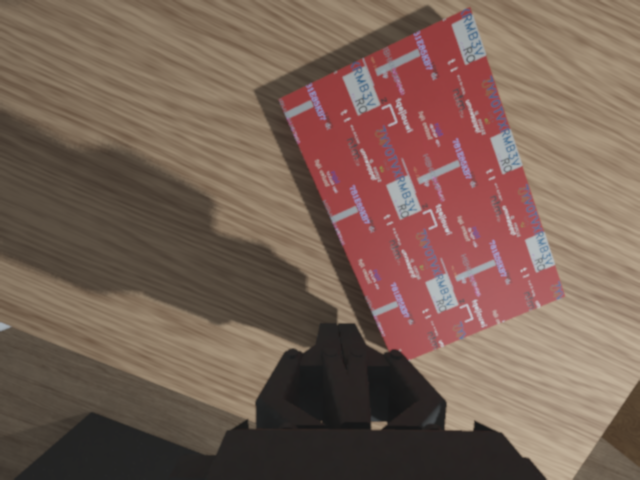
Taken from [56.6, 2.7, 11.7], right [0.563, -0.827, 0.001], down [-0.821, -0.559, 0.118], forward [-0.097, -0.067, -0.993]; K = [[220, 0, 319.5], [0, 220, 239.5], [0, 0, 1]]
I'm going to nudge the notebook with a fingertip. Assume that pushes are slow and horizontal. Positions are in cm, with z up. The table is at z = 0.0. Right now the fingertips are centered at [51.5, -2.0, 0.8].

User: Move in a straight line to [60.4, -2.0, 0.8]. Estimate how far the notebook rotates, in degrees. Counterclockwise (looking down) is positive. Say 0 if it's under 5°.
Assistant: 19

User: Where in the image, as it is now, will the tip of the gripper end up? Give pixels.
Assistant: [441, 204]

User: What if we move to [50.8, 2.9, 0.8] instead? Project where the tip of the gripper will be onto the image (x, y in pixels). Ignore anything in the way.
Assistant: [251, 305]

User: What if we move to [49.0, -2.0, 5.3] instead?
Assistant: [307, 478]
